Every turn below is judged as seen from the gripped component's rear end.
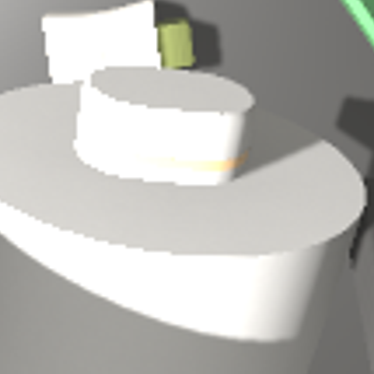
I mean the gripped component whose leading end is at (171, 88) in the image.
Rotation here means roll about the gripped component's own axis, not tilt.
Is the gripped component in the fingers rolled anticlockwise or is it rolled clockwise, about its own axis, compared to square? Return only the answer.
clockwise
